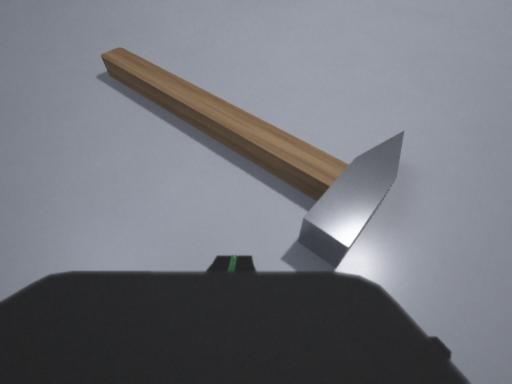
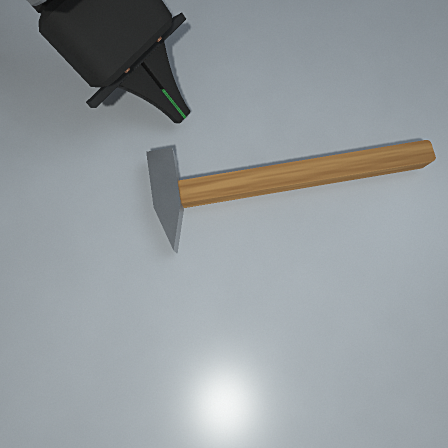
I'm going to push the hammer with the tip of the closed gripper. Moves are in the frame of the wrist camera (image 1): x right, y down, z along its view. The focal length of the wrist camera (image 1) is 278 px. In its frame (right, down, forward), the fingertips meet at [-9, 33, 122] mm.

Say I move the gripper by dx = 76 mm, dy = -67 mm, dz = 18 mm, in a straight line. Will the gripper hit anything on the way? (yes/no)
yes

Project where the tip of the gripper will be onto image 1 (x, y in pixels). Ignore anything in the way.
[387, 125]

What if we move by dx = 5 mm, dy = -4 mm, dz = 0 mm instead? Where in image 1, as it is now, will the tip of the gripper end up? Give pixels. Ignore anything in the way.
[246, 257]

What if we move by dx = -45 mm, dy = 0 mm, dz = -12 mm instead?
[117, 275]

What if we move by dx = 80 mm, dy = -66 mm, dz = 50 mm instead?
[370, 138]
